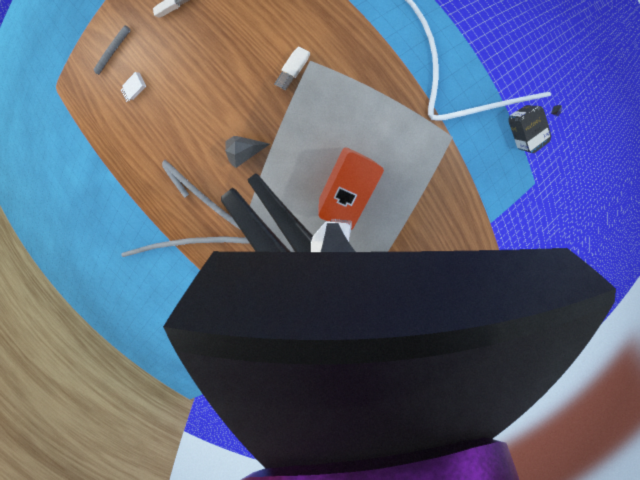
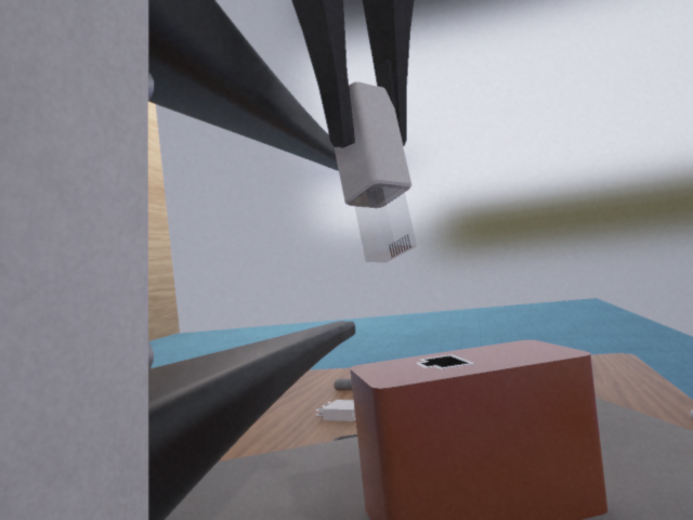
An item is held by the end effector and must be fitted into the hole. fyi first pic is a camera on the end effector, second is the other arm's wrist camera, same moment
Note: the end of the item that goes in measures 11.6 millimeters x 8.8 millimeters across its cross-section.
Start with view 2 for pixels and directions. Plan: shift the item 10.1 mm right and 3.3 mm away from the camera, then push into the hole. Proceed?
No. Tilt the item's tail end 6 deg right and 15 deg toward the camera, pivoting on its tip. Roll it 24 deg clockwise, as seen from its tail end. Then make that move, and guide it straight in.
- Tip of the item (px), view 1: (341, 224)
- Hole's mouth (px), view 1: (345, 196)
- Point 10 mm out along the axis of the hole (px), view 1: (347, 200)
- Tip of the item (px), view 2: (390, 254)
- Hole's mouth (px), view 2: (446, 361)
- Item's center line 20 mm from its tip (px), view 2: (374, 177)
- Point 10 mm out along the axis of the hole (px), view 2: (441, 319)
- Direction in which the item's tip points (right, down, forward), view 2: [0.18, 0.95, -0.27]
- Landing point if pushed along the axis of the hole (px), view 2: (403, 368)
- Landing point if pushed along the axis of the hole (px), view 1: (338, 209)
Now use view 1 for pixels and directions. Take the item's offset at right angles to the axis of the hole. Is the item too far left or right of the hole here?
left
